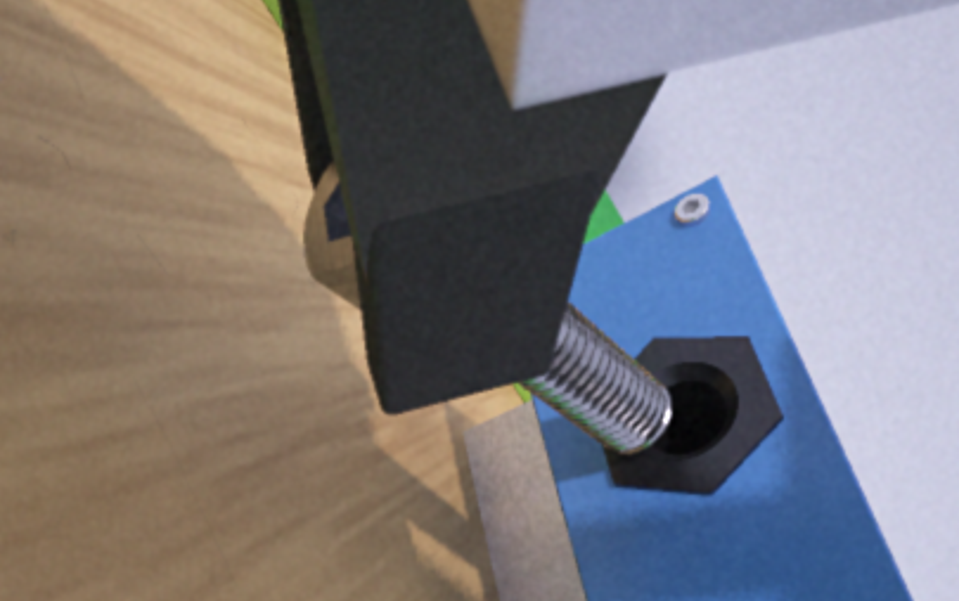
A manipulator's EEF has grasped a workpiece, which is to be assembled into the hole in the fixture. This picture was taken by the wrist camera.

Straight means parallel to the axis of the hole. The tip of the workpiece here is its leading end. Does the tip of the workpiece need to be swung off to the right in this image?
No.
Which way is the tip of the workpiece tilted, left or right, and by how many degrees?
Right, 12 degrees
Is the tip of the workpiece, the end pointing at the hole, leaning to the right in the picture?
Yes
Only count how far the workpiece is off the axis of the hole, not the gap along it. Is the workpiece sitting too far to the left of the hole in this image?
Yes
